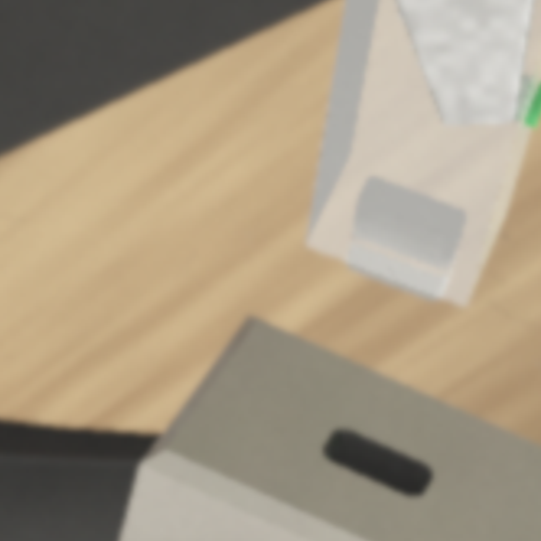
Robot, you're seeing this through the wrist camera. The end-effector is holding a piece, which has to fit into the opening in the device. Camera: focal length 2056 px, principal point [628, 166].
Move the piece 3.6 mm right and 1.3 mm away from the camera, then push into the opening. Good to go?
Not yet. Swing the piece's rear end 3 deg right and 17 deg away from the camera, pivoting on its tip. Twist it 3 deg clockwise, as seen from its rear end. Then make that move, and guide it straight in.

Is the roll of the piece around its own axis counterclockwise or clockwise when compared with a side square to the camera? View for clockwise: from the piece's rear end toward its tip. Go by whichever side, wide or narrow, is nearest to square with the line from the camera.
Clockwise

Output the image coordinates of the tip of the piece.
[397, 271]

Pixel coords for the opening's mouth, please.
[378, 462]

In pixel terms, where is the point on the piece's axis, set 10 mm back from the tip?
[414, 198]

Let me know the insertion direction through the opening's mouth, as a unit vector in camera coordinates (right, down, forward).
[-0.31, 0.76, 0.57]

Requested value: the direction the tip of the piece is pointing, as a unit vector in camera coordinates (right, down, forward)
[-0.21, 0.57, 0.79]

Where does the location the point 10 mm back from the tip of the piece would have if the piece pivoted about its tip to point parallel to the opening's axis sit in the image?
[431, 173]

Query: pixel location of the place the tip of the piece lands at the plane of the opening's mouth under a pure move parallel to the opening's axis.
[333, 459]
